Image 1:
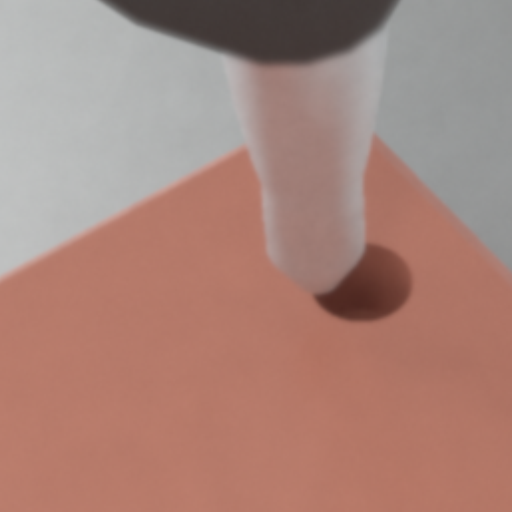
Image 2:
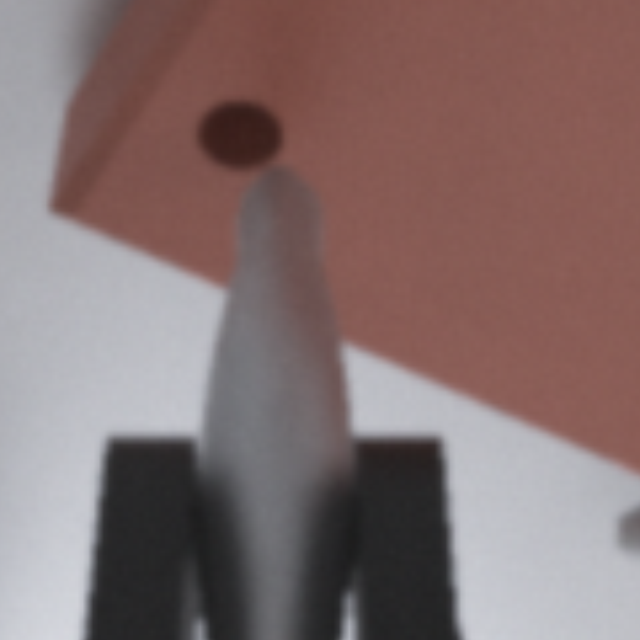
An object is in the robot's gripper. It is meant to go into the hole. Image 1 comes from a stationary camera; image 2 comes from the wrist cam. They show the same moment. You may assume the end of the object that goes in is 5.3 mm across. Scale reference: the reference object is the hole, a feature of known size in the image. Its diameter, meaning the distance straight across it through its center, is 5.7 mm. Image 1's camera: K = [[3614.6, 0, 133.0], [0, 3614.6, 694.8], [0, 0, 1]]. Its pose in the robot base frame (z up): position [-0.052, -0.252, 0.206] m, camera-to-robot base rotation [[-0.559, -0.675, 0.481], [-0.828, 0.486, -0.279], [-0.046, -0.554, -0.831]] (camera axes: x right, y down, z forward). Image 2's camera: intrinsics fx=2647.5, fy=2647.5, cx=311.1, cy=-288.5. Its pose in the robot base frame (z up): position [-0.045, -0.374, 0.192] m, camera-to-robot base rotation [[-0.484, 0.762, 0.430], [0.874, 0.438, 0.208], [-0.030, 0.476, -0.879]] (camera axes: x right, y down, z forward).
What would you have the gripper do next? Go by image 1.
Move the object 2 mm right and 2 mm away from the camera. Then push it straight in.
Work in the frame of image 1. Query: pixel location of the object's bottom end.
(317, 276)
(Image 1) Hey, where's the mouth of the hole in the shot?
(361, 282)
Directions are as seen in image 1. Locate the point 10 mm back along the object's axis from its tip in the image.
(310, 154)
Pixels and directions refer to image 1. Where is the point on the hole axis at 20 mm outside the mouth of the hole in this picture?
(363, 27)
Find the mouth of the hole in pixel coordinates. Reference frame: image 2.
(240, 135)
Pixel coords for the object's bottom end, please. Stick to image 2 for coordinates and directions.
(280, 179)
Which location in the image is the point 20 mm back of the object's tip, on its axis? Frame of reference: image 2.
(277, 400)
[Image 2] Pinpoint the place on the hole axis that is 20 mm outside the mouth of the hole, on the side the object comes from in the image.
(222, 343)
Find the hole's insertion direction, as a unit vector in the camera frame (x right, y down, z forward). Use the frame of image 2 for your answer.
[0.03, -0.48, 0.88]
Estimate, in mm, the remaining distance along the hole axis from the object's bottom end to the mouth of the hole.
3 mm
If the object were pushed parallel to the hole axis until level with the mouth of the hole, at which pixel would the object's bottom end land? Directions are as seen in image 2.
(282, 152)
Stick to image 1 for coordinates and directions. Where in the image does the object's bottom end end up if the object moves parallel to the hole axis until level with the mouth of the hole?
(317, 309)
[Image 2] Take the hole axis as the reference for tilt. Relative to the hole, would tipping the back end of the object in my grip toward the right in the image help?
No
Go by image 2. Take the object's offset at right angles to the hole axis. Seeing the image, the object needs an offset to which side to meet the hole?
The left
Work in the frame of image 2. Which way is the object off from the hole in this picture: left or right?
right
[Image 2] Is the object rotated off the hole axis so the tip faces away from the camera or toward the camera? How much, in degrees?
1° toward
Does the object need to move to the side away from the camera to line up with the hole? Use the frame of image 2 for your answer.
No
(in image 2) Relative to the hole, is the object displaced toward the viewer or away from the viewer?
Away from the viewer
